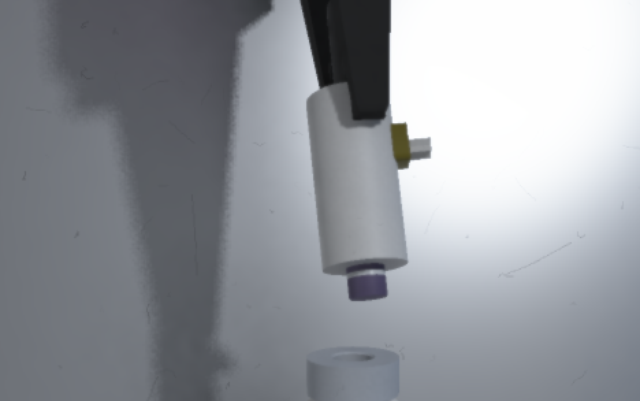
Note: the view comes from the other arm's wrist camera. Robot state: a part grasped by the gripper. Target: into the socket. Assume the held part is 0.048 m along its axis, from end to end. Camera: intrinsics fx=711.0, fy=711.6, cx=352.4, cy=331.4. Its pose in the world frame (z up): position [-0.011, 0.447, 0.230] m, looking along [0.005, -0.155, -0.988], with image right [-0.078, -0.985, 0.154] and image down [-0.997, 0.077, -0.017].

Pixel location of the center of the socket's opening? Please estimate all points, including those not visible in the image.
[352, 356]
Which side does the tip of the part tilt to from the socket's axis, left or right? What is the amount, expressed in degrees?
6° right
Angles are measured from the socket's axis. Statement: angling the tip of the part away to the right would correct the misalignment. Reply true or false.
false
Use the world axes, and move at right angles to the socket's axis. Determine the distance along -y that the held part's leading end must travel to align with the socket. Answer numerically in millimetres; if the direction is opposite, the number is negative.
-2.4
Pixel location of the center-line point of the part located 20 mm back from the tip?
[355, 176]
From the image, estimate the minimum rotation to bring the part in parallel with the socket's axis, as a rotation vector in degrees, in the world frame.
[0, -17, -3]
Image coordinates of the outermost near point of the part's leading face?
[368, 295]
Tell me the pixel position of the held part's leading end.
[368, 298]
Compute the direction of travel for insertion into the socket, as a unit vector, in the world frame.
[-0.98, 0.05, -0.21]
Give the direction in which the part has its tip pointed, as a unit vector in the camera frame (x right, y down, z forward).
[0.10, 0.99, -0.09]
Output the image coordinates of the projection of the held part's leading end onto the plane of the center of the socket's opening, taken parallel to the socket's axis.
[368, 357]
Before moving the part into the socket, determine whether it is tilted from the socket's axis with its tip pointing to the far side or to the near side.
near side
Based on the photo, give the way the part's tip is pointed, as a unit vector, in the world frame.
[-1.00, -0.01, 0.09]
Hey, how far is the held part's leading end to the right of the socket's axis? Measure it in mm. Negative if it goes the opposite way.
2.5
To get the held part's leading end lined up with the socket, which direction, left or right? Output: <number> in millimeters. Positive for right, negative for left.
-2.5
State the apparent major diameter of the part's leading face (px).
39
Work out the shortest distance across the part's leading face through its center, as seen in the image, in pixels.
5
